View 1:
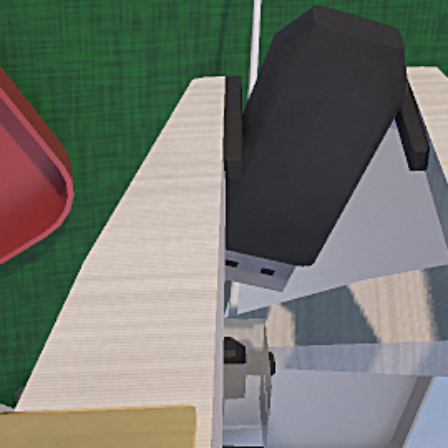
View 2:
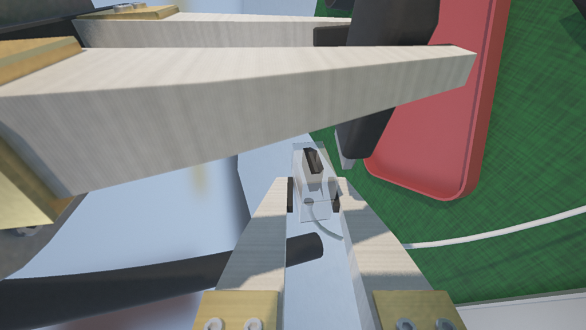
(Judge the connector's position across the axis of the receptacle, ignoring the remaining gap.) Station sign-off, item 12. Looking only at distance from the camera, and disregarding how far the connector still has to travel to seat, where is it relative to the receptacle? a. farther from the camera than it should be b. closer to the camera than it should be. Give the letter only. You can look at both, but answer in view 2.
b
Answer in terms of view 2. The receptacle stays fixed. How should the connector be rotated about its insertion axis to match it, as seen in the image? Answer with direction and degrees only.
counterclockwise 4 degrees
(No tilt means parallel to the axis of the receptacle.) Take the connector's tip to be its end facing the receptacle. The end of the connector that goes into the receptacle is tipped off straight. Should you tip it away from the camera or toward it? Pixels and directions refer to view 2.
toward
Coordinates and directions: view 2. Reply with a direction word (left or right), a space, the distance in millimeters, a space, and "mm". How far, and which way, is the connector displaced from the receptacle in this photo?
right 9.9 mm
